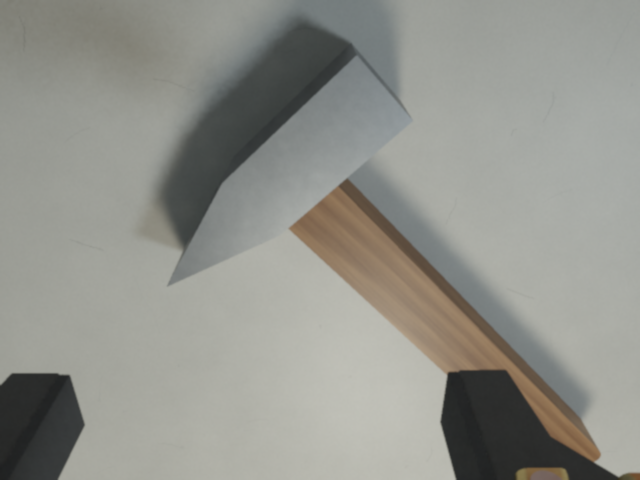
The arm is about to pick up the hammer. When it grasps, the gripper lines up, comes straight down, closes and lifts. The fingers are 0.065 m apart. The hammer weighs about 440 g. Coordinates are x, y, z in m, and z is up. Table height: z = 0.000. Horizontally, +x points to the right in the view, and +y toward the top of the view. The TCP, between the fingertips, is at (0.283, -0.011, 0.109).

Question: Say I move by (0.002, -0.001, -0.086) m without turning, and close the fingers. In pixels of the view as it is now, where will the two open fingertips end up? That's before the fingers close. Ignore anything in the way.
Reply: (190, 205) and (390, 204)

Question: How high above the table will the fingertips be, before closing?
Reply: 0.023 m

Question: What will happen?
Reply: It's held firmly, and lifts cleanly.

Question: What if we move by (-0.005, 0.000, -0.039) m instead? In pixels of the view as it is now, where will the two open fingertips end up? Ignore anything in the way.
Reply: (124, 280) and (389, 278)

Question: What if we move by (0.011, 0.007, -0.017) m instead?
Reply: (160, 313) and (484, 311)

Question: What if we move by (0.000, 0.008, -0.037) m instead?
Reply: (135, 257) and (412, 255)

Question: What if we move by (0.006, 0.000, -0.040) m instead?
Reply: (168, 277) and (432, 276)

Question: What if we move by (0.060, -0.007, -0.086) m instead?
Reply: (368, 221) and (563, 220)

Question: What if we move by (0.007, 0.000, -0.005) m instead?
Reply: (128, 379) and (476, 377)
